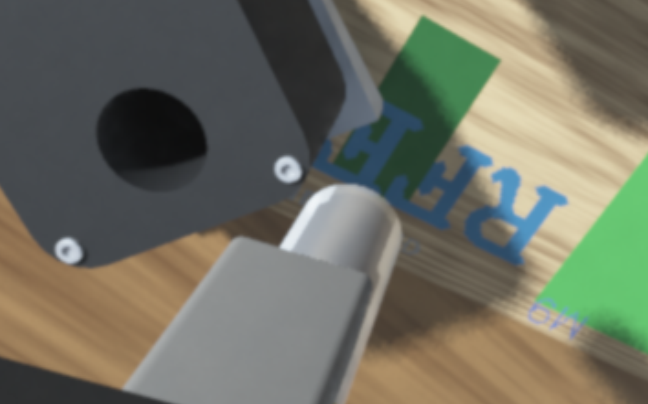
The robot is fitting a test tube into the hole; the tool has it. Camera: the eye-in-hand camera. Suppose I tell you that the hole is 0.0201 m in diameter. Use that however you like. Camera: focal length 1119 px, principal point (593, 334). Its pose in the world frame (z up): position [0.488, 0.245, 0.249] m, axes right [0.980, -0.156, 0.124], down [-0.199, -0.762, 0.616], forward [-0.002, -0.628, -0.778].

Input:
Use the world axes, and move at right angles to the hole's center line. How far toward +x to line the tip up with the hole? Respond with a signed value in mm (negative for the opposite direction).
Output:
-34

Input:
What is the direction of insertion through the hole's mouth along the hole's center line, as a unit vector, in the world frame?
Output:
[0.03, -0.20, -0.98]

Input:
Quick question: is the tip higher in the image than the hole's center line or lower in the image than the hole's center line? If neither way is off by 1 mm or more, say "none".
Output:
Lower

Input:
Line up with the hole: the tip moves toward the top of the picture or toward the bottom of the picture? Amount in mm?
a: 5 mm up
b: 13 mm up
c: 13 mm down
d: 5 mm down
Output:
b

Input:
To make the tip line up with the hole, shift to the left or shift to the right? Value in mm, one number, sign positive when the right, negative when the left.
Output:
-37

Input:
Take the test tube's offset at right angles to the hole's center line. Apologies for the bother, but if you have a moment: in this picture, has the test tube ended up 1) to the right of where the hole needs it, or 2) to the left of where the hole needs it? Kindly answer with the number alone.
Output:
1

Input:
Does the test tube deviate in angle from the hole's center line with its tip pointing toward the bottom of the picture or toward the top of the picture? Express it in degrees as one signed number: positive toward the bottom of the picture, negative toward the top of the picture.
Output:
+1.6

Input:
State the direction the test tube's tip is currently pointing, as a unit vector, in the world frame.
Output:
[0.05, -0.23, -0.97]

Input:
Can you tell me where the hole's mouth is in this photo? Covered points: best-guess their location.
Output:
(152, 141)

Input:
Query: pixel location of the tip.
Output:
(351, 230)

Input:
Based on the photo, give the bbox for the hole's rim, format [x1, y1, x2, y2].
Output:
[96, 87, 207, 192]

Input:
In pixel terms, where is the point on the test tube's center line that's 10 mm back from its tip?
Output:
(342, 250)

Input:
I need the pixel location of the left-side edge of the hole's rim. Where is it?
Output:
(97, 142)

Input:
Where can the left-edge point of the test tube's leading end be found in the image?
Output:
(306, 231)

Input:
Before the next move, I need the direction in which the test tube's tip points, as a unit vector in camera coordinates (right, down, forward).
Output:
[-0.03, -0.43, 0.90]

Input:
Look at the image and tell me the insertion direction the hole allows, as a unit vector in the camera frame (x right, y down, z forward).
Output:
[-0.06, -0.45, 0.89]

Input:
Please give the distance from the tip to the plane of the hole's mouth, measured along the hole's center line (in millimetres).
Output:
14 mm

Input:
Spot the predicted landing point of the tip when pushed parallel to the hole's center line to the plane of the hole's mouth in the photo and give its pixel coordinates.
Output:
(361, 203)

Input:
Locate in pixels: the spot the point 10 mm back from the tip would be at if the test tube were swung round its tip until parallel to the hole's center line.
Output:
(343, 252)

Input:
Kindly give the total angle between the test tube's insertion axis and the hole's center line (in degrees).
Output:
2.2°
